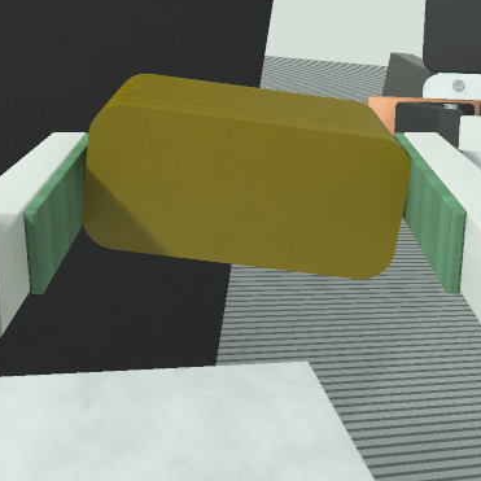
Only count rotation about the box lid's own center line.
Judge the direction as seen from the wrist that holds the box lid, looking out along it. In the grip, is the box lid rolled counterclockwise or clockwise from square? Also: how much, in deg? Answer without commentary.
clockwise, 7.6°
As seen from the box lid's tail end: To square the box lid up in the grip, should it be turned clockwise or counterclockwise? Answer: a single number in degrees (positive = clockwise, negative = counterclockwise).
-7.6
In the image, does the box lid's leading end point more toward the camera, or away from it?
away
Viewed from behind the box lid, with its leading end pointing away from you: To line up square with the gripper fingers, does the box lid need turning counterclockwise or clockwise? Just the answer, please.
counterclockwise
